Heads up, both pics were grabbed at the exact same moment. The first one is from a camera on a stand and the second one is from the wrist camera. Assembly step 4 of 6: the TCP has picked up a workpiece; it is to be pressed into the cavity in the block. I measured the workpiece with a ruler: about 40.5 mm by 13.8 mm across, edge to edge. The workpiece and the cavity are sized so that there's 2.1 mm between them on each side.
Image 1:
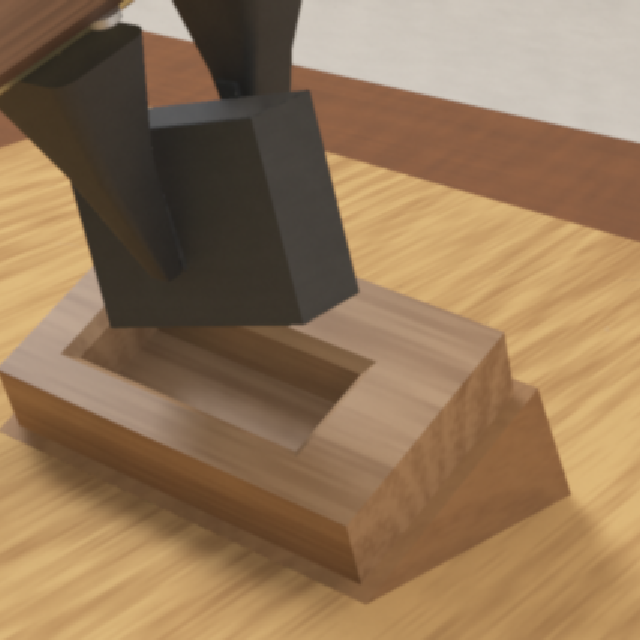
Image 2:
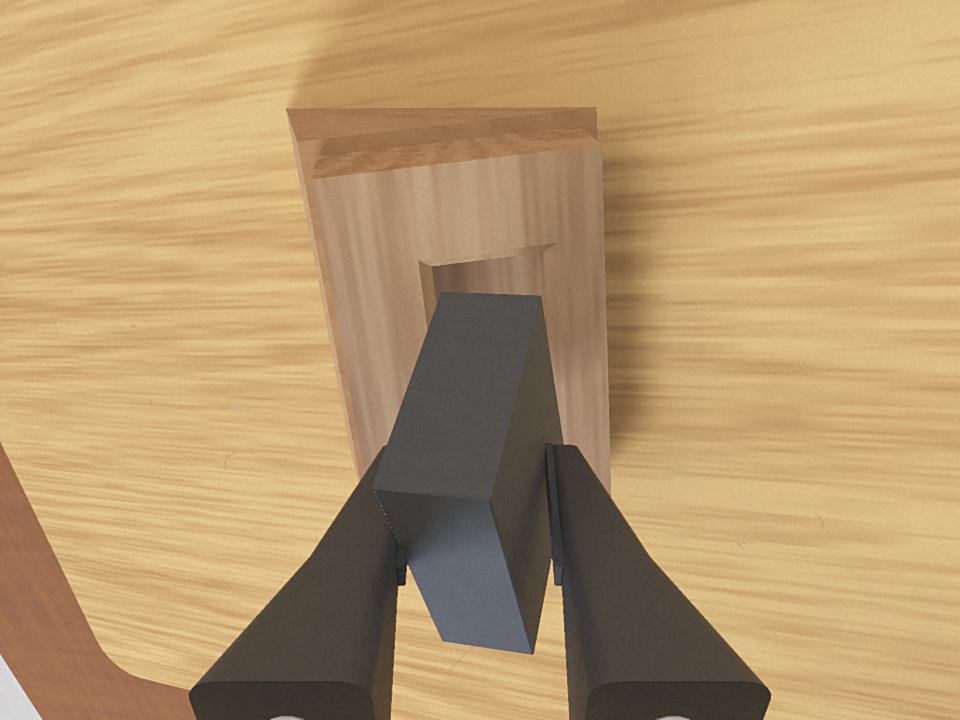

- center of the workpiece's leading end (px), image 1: (231, 311)
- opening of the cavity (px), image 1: (214, 357)
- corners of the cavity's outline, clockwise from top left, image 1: (141, 279), (359, 365), (293, 443), (76, 349)
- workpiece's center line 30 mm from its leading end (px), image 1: (183, 126)
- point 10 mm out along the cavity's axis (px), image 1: (201, 315)
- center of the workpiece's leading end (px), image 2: (511, 389)
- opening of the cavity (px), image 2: (500, 387)
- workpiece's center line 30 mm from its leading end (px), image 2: (465, 568)
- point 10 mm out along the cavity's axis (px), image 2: (508, 416)
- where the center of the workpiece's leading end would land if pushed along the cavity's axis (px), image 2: (498, 348)
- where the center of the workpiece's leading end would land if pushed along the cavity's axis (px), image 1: (249, 374)

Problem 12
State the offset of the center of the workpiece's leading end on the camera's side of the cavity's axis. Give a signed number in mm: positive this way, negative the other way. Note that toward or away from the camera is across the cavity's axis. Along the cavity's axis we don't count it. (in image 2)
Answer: 7.2

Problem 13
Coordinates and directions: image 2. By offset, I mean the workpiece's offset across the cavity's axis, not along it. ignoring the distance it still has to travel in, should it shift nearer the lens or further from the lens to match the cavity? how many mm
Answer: further from the lens, 7.2 mm

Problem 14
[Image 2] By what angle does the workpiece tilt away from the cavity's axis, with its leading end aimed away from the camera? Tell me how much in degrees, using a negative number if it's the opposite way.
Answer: -19

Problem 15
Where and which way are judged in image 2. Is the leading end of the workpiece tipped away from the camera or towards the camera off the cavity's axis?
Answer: towards

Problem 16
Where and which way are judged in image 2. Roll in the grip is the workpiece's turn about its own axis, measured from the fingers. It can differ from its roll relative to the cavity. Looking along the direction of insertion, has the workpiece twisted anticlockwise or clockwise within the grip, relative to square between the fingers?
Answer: anticlockwise

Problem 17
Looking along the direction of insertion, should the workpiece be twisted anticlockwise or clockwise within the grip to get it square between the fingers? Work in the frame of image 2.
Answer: clockwise

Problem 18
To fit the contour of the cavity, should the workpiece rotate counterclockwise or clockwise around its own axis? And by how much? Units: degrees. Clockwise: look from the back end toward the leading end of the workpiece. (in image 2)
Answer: clockwise, 3 degrees

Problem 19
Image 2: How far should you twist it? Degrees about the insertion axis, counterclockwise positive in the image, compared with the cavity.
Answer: -3

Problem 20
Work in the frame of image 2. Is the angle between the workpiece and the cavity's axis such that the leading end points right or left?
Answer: right

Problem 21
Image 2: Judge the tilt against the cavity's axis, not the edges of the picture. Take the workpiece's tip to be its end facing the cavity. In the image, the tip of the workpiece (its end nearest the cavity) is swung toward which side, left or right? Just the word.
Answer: right
